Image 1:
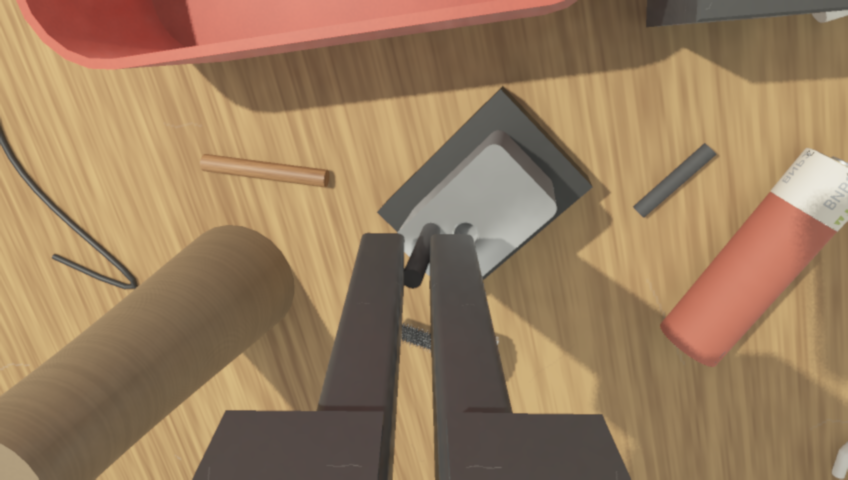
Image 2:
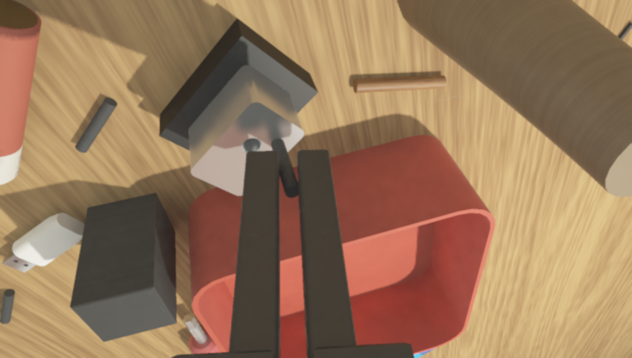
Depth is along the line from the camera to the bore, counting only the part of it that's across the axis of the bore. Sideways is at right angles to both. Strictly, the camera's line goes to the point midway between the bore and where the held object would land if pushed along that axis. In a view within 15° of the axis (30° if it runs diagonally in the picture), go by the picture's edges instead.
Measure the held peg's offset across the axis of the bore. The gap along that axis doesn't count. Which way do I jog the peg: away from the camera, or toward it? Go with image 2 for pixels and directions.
toward

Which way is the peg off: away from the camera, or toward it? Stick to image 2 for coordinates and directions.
away

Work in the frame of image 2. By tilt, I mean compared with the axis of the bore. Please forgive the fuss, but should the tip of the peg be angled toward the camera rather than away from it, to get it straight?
Yes

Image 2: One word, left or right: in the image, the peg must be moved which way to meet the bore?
left
